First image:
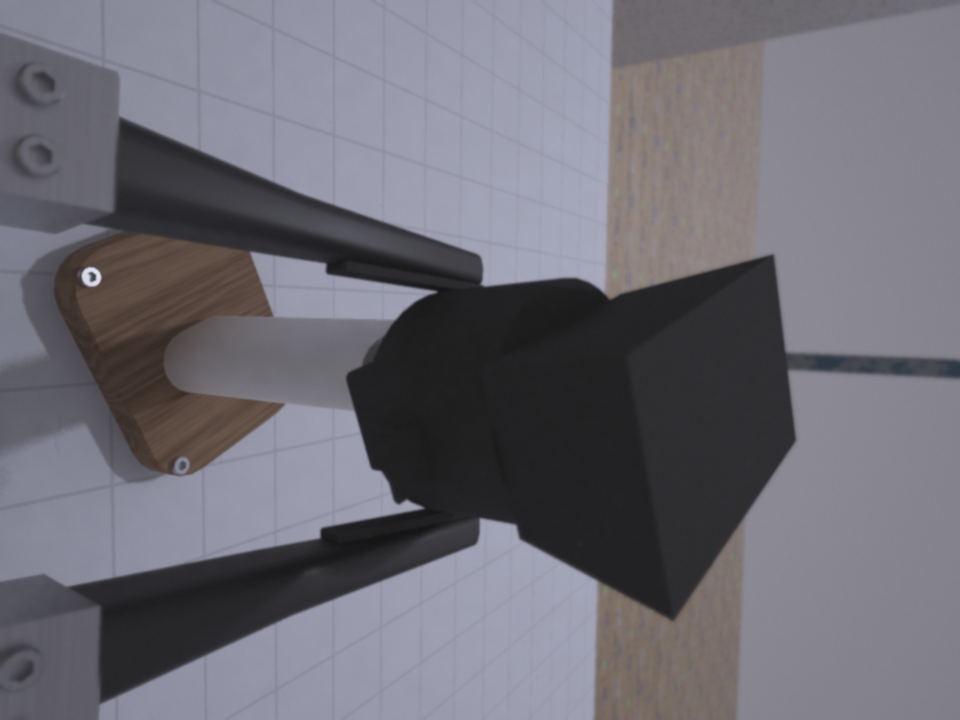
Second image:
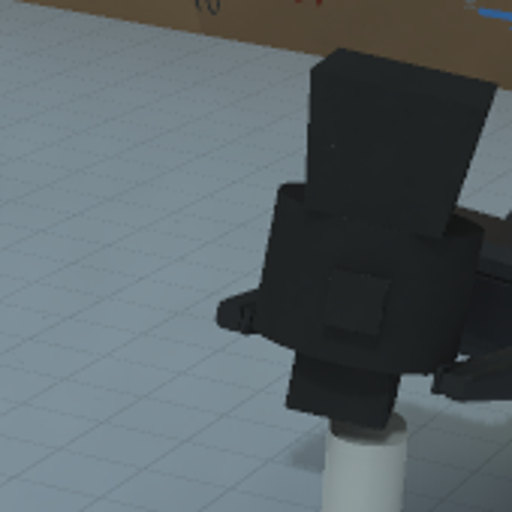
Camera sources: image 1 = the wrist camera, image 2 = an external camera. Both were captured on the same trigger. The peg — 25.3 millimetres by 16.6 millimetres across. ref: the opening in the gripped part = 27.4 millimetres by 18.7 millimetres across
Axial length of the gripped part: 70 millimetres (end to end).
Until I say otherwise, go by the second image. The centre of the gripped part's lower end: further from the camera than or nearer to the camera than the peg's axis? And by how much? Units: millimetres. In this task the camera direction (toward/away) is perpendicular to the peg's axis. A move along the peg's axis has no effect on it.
2.3 mm further
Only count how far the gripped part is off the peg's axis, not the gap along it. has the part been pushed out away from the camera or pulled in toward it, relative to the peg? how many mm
pushed out away from the camera, 2.3 mm
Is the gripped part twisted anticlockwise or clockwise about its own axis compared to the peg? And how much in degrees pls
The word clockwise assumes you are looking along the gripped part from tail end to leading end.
9° clockwise
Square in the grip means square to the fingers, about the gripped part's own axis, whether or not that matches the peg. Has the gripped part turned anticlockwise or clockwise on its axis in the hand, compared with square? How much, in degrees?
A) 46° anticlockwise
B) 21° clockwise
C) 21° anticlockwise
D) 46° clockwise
C
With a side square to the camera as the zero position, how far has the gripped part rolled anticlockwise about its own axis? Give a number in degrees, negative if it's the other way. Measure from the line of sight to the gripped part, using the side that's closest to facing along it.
-3
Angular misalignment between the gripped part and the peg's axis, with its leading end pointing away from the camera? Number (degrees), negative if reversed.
-7
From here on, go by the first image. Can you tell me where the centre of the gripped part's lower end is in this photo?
(409, 397)
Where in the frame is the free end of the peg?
(398, 366)
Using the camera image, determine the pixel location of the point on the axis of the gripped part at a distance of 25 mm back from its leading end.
(498, 400)
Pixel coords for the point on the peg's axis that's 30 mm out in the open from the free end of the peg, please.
(518, 374)
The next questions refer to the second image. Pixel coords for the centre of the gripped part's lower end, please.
(341, 405)
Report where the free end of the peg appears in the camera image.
(368, 425)
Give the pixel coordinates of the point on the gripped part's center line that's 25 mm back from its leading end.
(364, 291)
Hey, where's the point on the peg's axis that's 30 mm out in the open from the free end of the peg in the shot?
(380, 289)
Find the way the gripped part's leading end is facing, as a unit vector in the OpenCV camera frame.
[-0.21, 0.92, 0.34]
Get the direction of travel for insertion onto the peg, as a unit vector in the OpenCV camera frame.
[-0.09, 0.89, 0.46]
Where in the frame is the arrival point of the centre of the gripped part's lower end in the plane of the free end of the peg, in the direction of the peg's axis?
(339, 419)
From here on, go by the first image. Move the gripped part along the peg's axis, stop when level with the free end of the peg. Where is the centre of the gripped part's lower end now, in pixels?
(398, 396)
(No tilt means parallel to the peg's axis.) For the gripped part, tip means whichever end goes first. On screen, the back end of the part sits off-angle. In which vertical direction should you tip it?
Down
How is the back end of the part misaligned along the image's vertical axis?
Tilted up
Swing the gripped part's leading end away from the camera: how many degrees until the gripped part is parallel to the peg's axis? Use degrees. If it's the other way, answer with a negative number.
-9
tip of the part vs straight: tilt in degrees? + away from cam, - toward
+9°
